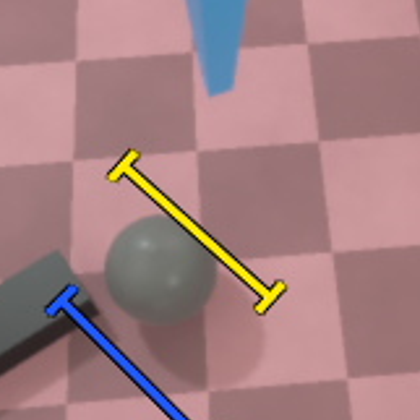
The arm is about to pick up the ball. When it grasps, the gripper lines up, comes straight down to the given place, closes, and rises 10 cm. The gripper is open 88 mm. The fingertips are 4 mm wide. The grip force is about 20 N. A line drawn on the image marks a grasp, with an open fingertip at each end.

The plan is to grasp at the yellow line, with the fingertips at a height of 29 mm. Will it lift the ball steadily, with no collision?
No
